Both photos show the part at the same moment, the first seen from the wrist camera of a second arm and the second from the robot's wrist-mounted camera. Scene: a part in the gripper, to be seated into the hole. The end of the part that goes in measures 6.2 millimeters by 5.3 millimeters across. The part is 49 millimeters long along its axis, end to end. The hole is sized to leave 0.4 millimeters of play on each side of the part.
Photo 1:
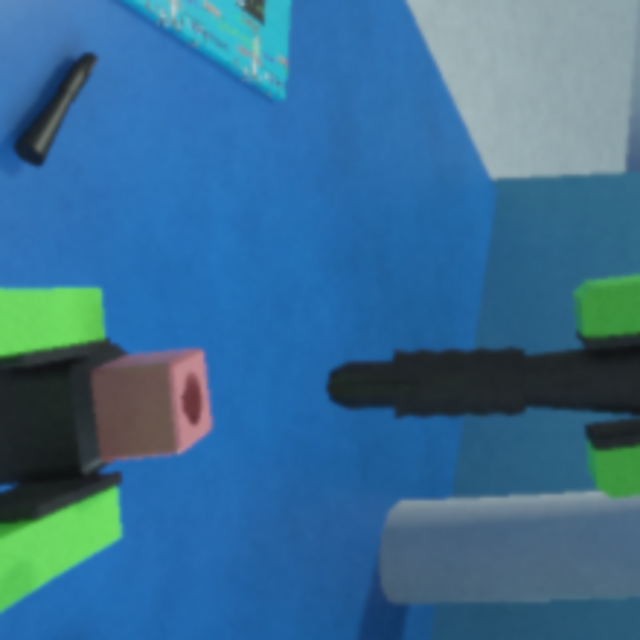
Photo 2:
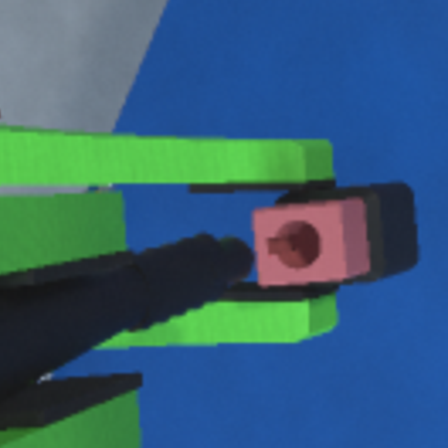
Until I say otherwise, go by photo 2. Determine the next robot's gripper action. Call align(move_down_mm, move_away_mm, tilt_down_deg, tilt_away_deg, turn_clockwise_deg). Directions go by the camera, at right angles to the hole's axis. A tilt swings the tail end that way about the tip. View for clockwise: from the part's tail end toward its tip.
align(0.0, -0.2, -4, -3, -1)
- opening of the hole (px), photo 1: [193, 398]
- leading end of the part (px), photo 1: [331, 385]
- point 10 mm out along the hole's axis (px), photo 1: [287, 389]
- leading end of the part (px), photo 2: [239, 256]
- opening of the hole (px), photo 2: [297, 244]
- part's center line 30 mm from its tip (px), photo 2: [68, 315]
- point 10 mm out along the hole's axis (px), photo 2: [260, 252]
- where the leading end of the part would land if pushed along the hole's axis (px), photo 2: [296, 244]
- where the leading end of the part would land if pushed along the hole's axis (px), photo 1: [192, 398]
